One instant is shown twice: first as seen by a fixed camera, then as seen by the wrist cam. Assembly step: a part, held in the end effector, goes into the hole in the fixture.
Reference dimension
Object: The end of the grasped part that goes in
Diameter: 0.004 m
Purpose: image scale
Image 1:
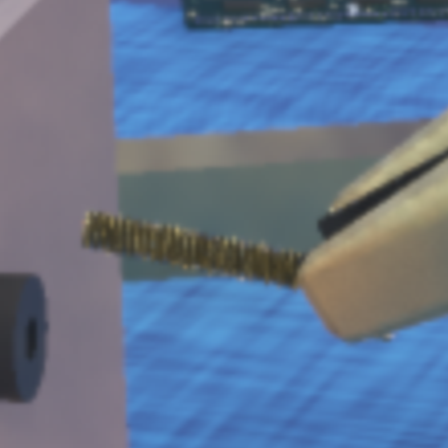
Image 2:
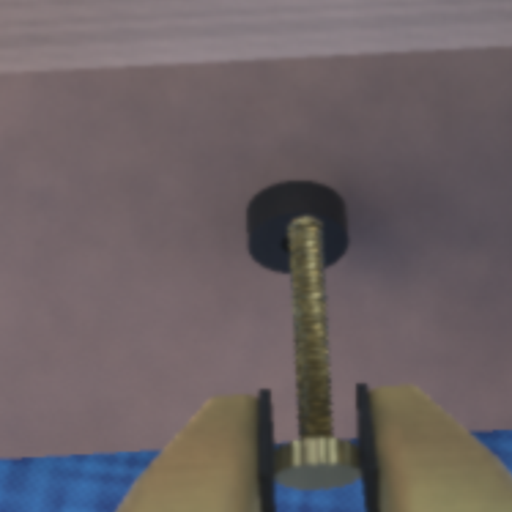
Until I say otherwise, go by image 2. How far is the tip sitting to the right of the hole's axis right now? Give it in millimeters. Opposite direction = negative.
1.0

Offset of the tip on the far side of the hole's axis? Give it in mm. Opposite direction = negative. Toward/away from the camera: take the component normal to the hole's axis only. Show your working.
Image 2: tip at [305, 225], hole at [298, 244]
Image 1: tip at [86, 228], hole at [31, 338]
Let g be the gap along the axis, d the offset away from image 2's camera, and s the offset to the right in image 2
s ≈ 1.0 mm
In image 2 it looks -2.1 mm out along the axis: 0.8 g + 0.6 d = -2.1
In image 1 it looks -10.7 mm across the axis (down is positive): 0.93 d - 0.37 s = -10.7
Solving: g = 5.7 mm, d = -11.1 mm
=> -11.1

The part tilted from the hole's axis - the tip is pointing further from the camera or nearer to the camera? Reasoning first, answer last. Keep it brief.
If it were straight, the part would be seen about 52° from end-on
It's seen about 62° from end-on
Its back end leans 62 - 52 = 10° further from the camera, so its tip points nearer to the camera
=> nearer

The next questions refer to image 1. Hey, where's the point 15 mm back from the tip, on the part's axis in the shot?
[239, 259]

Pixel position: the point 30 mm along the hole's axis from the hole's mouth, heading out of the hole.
[339, 353]

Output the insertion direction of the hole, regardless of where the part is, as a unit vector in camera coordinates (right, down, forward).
[-0.98, -0.04, 0.20]

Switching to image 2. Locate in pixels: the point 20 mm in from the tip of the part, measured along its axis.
[313, 387]

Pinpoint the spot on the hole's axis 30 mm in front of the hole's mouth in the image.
[310, 458]

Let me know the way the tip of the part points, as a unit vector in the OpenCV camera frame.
[-0.05, -0.95, 0.30]

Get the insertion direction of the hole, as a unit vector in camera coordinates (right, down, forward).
[-0.06, -0.89, 0.45]

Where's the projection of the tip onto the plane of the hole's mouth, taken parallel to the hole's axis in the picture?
[303, 185]

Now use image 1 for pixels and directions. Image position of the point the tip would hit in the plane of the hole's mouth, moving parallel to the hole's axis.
[28, 226]
